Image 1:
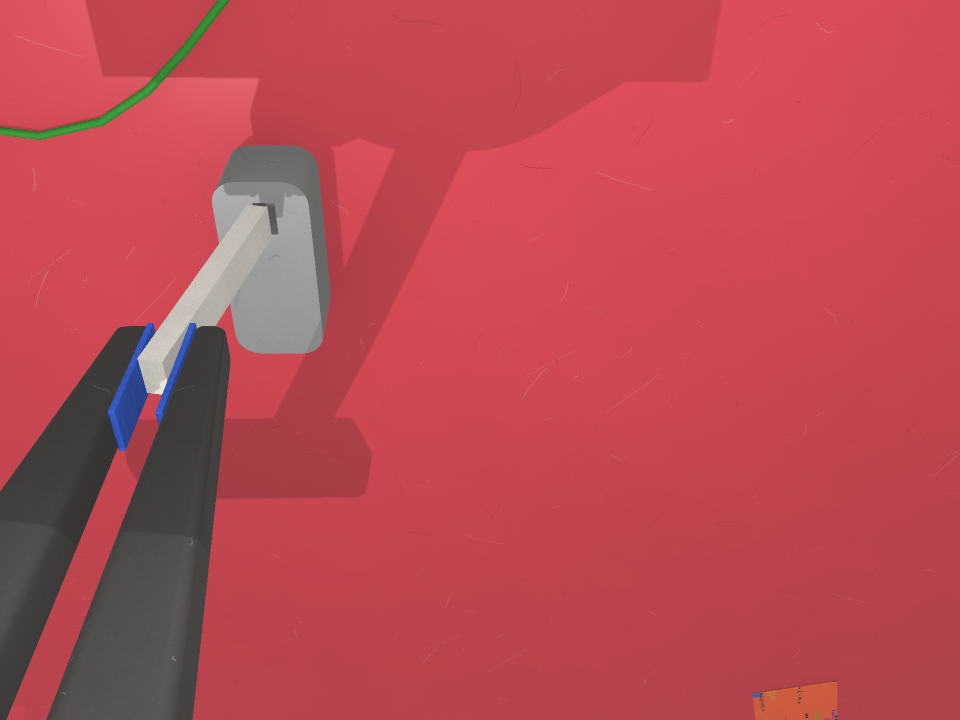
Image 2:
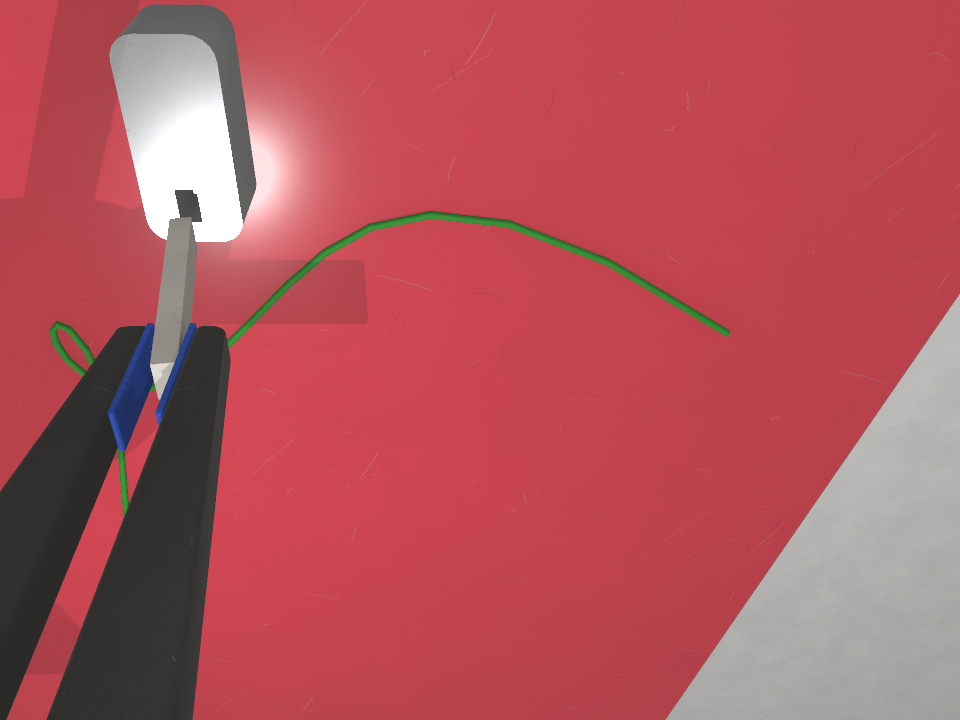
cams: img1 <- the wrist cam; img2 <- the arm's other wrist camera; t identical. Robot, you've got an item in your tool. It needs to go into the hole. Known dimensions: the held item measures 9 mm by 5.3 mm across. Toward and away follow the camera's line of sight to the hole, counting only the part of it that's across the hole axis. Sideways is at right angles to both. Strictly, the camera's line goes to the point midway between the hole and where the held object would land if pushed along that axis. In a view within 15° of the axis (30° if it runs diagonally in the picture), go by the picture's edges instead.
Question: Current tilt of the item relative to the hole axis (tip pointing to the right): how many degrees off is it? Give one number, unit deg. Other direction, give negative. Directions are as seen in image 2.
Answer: -8

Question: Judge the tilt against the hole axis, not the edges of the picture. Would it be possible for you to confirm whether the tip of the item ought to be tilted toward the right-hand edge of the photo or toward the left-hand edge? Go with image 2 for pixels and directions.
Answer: It ought to be tilted toward the right-hand edge.

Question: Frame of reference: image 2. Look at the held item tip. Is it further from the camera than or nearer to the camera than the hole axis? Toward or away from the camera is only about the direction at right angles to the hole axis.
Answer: Further

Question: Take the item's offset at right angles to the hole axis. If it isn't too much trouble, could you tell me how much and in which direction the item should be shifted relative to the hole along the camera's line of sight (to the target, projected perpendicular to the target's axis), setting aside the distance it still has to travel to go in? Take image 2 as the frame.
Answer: 3.3 mm toward the camera

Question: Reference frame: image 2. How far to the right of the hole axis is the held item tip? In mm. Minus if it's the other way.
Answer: +1.7

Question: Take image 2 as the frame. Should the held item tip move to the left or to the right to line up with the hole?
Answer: Left

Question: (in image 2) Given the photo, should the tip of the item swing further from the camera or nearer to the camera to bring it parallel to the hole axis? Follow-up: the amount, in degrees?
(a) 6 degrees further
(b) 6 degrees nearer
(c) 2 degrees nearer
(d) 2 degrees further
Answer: b

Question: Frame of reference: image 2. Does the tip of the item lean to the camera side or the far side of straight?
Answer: It leans to the far side, by 6°.

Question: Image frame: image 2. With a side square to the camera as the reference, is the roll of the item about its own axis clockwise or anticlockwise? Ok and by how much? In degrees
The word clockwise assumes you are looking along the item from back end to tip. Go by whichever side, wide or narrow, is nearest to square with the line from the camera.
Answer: Anticlockwise, 15 degrees
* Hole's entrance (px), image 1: (265, 219)
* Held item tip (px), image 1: (259, 221)
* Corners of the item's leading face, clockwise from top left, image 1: (247, 204), (267, 206), (271, 237), (252, 235)
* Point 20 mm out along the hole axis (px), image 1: (252, 259)
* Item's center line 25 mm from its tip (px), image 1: (222, 275)
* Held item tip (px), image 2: (183, 233)
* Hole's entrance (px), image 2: (188, 205)
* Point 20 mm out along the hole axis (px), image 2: (169, 245)
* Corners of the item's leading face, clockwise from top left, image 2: (169, 218), (191, 216), (197, 247), (175, 249)
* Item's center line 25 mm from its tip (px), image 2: (178, 284)
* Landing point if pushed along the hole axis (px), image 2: (190, 218)
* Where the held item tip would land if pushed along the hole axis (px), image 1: (264, 206)

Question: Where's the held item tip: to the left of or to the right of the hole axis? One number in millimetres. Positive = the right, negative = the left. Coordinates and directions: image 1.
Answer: -1.3
